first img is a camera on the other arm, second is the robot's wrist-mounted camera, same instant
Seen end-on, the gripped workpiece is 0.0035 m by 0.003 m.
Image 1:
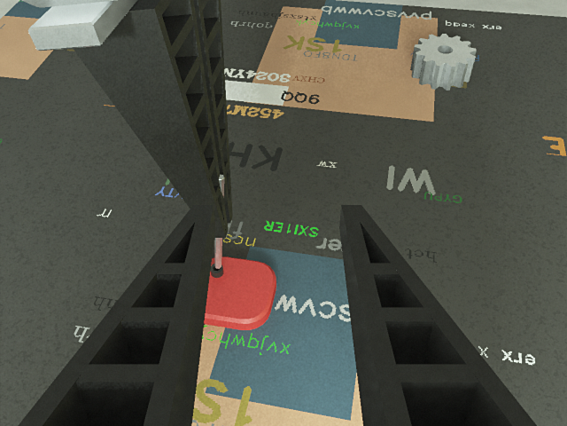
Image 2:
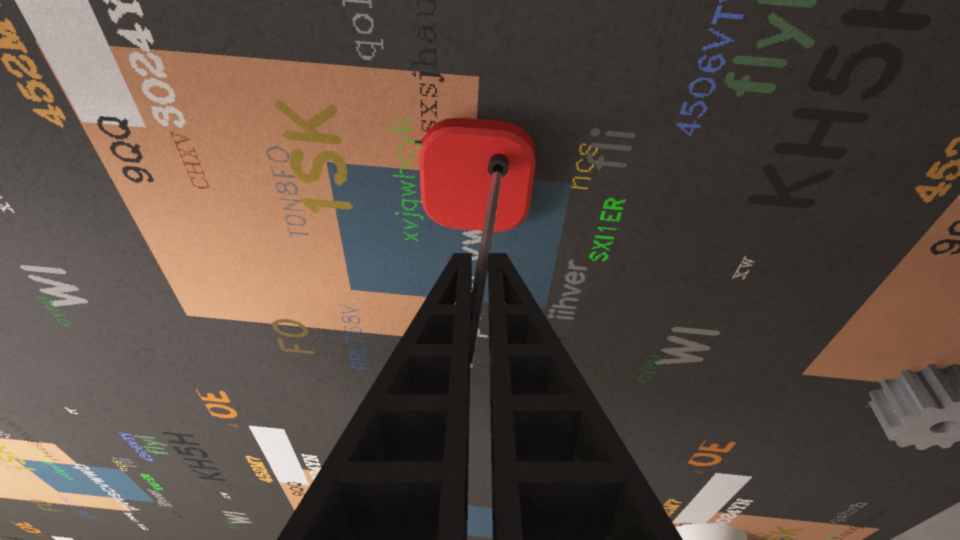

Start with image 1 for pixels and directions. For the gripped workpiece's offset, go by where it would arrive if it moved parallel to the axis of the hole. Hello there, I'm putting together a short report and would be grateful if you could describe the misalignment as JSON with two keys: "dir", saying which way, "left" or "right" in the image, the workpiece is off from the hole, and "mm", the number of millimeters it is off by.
{"dir": "right", "mm": 0.9}
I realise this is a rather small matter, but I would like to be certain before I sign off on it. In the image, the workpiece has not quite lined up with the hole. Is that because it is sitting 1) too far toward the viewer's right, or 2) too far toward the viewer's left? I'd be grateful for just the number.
1
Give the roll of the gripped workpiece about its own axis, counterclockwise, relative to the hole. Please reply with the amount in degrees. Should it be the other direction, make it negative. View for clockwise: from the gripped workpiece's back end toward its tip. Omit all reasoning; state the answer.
2
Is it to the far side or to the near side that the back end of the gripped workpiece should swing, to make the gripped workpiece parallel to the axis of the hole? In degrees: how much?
6° to the far side
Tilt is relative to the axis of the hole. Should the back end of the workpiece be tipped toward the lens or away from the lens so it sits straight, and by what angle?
Away from the lens, 6°
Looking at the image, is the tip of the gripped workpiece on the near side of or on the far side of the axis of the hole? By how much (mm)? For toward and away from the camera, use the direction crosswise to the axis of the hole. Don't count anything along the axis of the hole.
0.4 mm to the near side
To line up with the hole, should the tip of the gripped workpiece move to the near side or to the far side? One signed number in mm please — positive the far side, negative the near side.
0.4
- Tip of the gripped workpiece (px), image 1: (218, 266)
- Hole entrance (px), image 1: (216, 268)
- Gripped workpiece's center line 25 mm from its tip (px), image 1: (218, 236)
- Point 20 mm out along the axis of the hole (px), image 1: (211, 242)
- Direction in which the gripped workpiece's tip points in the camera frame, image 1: [-0.10, 0.60, 0.79]
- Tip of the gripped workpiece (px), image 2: (497, 175)
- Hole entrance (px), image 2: (497, 169)
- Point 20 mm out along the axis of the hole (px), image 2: (494, 207)
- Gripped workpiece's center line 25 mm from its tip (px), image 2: (487, 233)
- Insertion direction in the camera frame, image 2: [0.08, -0.69, 0.72]
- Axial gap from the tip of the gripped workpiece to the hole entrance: 1.9 mm
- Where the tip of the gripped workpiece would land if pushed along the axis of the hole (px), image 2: (497, 171)
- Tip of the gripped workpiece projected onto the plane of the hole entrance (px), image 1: (218, 268)
